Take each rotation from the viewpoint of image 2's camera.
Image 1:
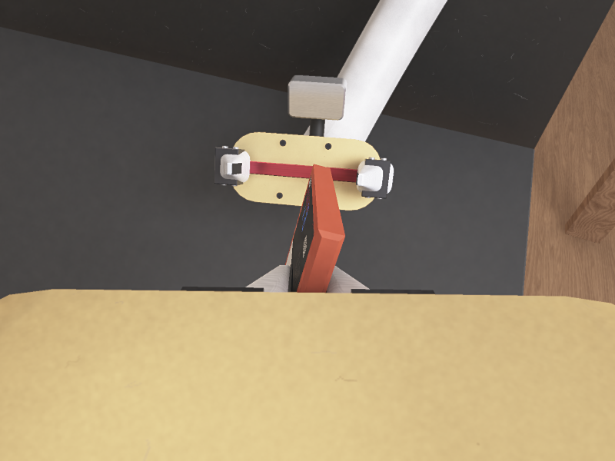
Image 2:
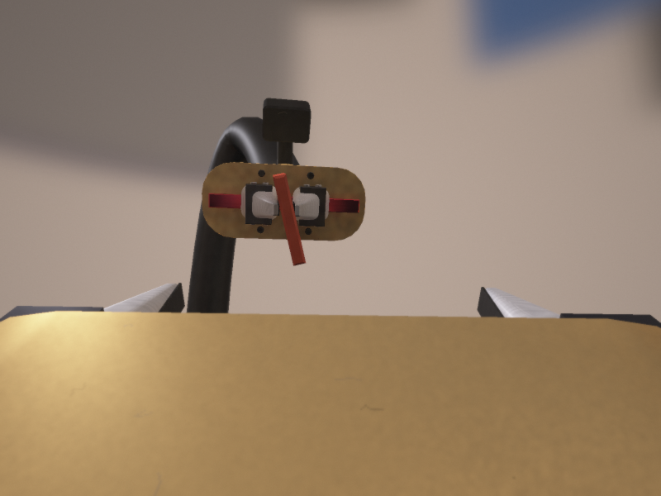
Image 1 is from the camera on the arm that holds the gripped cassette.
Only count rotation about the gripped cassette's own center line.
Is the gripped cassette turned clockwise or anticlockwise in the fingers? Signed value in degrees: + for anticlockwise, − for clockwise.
15

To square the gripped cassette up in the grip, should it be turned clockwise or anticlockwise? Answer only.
clockwise
